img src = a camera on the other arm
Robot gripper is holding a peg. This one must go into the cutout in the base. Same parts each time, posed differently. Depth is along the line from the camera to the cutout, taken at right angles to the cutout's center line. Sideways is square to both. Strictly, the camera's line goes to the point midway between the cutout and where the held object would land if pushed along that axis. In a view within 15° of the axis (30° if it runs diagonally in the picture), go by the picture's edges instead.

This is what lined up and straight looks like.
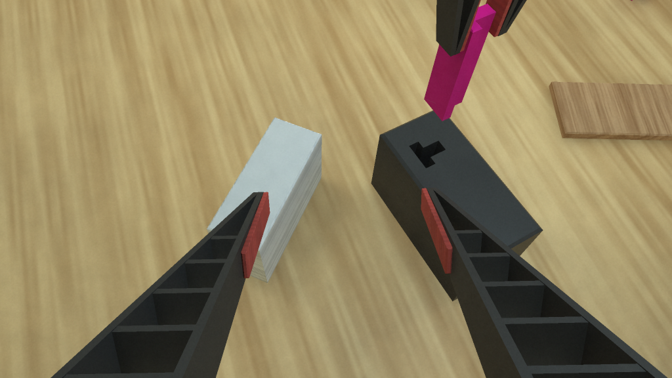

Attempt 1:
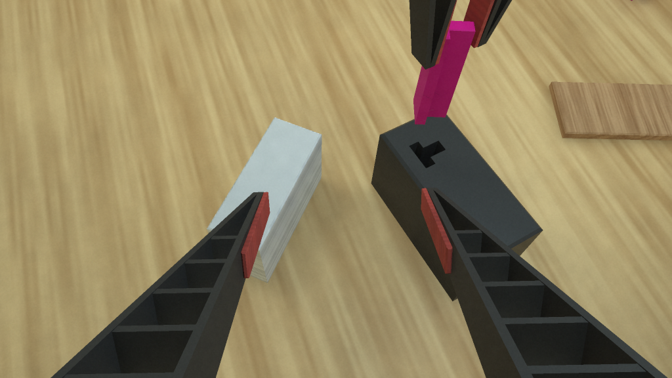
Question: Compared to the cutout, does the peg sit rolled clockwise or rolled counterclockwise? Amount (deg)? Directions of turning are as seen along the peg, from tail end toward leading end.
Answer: Clockwise, 31°
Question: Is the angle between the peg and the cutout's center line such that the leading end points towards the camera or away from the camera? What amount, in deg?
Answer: 0°
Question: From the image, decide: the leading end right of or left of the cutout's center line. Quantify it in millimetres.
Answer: Left, 4.0 mm
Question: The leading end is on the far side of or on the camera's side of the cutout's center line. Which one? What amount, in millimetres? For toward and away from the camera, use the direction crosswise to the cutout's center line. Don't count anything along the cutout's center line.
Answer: Camera's side, 2.1 mm
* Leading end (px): (429, 112)
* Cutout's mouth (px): (429, 151)
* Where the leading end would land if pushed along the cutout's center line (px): (417, 152)
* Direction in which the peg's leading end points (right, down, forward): [-0.03, 0.49, 0.87]

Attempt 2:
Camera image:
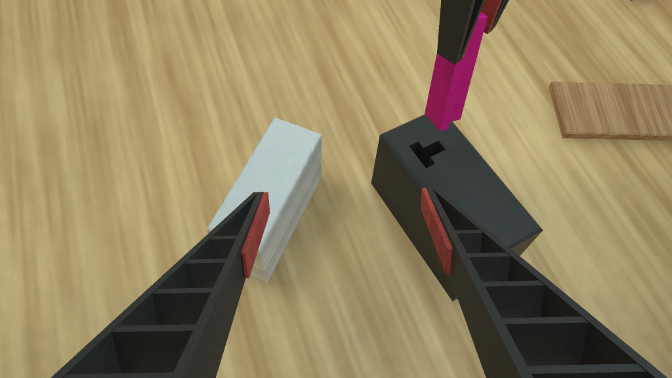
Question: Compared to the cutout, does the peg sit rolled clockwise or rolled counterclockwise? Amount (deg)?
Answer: Clockwise, 7°
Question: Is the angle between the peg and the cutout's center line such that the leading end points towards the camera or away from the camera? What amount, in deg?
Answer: Towards, 15°
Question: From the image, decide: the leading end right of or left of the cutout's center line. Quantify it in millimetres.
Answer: Right, 1.3 mm
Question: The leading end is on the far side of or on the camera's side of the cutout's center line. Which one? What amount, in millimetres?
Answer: Far side, 1.6 mm
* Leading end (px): (444, 120)
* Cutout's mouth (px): (429, 151)
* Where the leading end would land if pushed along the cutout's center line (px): (434, 148)
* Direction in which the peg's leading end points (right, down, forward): [-0.04, 0.72, 0.70]

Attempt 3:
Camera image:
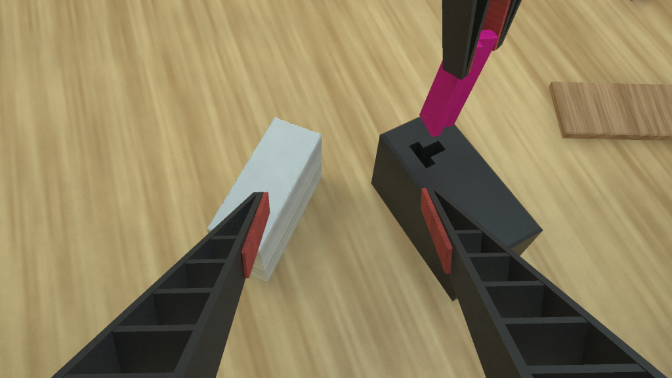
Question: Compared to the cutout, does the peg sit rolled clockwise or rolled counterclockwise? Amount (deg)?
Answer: Clockwise, 11°
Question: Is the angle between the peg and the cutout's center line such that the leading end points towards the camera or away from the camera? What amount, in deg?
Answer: Towards, 9°
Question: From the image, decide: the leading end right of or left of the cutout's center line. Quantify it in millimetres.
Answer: Left, 0.3 mm
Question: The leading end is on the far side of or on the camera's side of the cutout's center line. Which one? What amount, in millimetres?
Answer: Far side, 0.3 mm
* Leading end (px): (437, 124)
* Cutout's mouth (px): (429, 151)
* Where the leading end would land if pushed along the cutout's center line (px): (429, 150)
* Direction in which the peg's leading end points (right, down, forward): [-0.17, 0.59, 0.79]

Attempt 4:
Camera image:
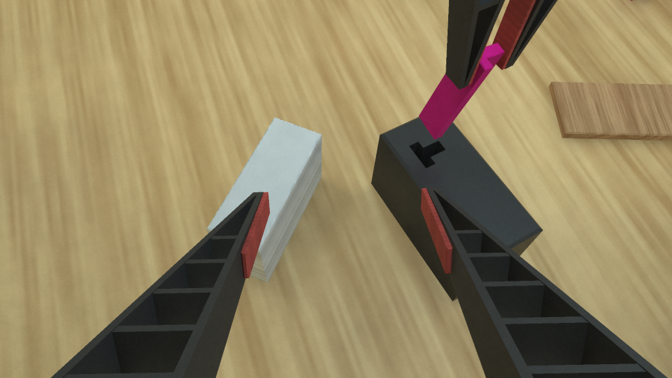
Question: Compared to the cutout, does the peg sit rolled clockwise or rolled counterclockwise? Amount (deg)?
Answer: 0°
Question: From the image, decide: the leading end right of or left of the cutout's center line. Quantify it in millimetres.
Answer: Left, 0.5 mm
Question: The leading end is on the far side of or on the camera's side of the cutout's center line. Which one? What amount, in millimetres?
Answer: Far side, 1.4 mm
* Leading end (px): (437, 123)
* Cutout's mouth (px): (429, 151)
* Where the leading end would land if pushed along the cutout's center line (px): (429, 147)
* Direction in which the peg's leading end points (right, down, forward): [-0.21, 0.44, 0.88]

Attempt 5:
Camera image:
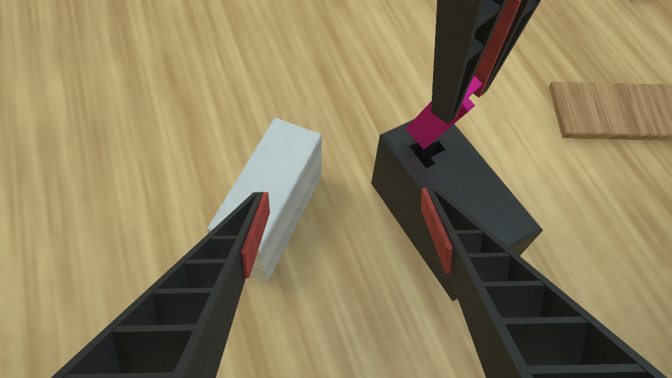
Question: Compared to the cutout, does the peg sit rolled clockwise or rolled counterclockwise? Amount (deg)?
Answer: Counterclockwise, 14°
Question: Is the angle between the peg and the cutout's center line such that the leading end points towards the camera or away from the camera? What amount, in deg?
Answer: Away, 12°
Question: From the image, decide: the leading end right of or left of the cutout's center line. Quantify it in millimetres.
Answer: Left, 4.1 mm
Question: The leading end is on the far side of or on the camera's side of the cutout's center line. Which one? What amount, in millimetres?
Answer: Far side, 4.2 mm
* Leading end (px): (423, 131)
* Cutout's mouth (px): (429, 151)
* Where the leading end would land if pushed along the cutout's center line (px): (421, 138)
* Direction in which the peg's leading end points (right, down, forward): [-0.19, 0.23, 0.95]

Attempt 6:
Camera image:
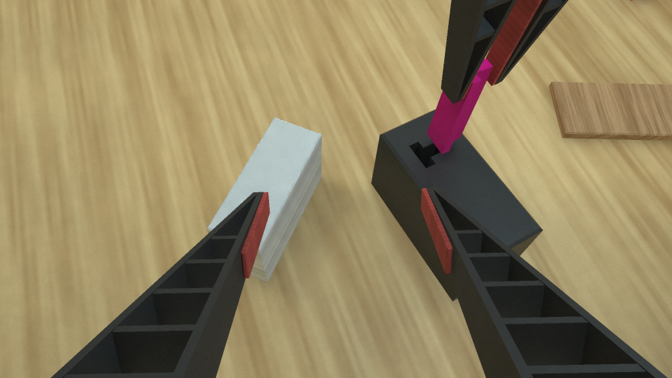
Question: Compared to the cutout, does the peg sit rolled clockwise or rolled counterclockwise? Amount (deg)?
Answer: Clockwise, 3°
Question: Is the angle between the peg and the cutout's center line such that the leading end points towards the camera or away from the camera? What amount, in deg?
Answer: Towards, 2°
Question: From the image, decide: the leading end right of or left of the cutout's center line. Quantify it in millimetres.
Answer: Right, 3.8 mm
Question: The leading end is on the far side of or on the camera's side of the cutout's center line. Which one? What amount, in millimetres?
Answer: Far side, 4.7 mm
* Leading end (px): (445, 139)
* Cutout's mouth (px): (429, 151)
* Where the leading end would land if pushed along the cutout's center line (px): (443, 144)
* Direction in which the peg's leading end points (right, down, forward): [-0.07, 0.51, 0.85]

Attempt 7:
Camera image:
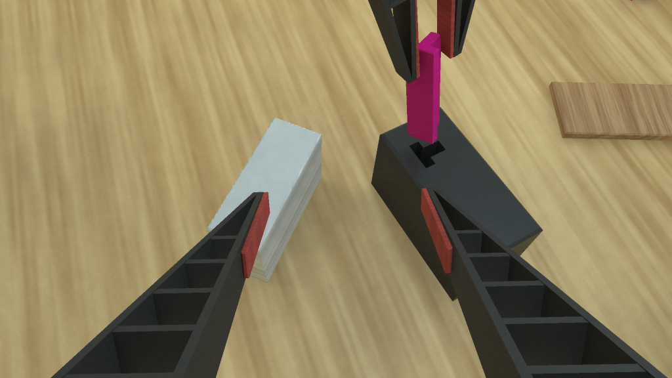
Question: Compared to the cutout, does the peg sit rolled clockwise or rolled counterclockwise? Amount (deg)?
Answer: Counterclockwise, 23°
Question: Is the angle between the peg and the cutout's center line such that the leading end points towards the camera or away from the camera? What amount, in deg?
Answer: Towards, 8°
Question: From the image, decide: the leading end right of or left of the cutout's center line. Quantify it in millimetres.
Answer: Left, 2.9 mm
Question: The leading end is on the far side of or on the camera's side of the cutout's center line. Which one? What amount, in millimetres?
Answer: Far side, 2.6 mm
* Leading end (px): (427, 131)
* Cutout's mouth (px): (429, 151)
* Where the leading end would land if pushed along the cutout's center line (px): (423, 142)
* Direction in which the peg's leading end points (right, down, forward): [0.13, 0.66, 0.74]
